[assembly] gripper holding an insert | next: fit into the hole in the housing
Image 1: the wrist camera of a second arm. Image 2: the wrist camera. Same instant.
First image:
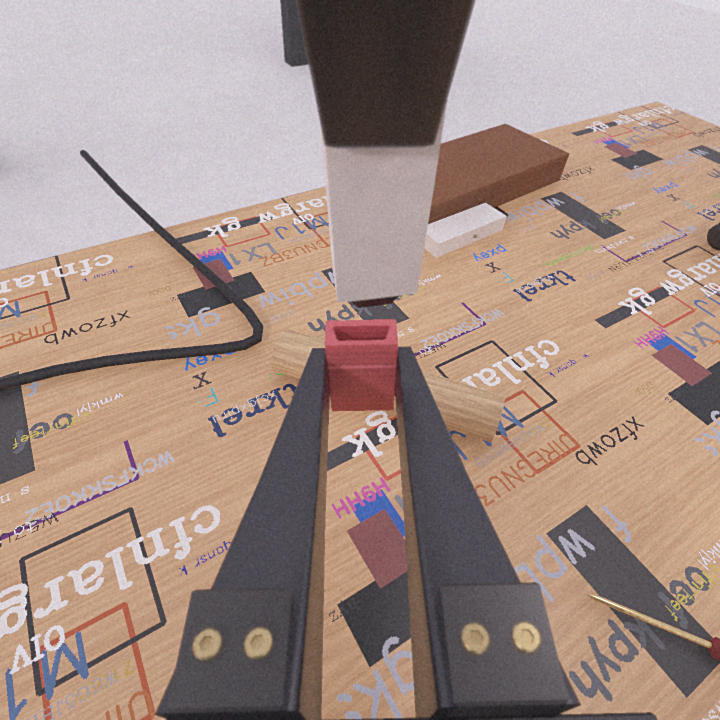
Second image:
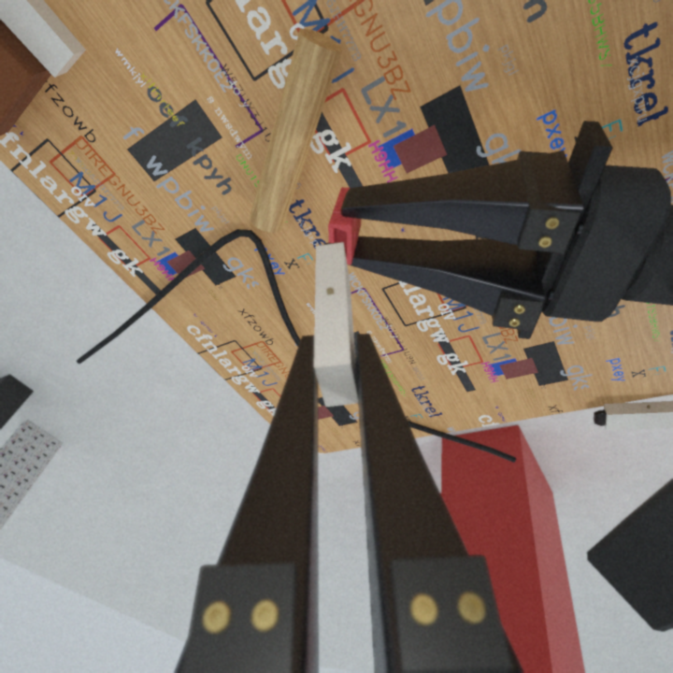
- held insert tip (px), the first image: [373, 300]
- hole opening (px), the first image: [361, 332]
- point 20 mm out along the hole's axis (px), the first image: [360, 276]
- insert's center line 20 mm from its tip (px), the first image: [375, 247]
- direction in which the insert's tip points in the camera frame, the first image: [0.00, 0.51, 0.86]
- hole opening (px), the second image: [340, 245]
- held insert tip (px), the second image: [333, 253]
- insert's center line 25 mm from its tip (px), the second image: [334, 293]
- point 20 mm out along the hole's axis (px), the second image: [331, 273]
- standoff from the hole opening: 11.3 mm
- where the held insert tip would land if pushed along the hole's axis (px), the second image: [338, 238]
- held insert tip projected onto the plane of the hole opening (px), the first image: [373, 329]
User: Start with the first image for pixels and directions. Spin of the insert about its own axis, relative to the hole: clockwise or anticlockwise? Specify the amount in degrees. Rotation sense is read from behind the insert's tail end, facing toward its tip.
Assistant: 7° anticlockwise
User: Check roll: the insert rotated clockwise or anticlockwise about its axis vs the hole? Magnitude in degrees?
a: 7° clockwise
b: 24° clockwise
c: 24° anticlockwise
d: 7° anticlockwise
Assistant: d
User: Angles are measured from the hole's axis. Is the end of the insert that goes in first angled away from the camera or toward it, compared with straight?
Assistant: away
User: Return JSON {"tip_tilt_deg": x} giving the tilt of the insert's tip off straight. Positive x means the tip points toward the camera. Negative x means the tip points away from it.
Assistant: {"tip_tilt_deg": -12}
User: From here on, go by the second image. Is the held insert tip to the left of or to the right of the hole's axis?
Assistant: left
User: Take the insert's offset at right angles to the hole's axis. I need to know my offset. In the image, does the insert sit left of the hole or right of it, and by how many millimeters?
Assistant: Left of it, 1.7 mm
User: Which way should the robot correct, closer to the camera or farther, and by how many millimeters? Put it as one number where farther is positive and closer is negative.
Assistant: +3.2 mm
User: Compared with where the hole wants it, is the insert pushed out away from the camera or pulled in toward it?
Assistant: Pulled in
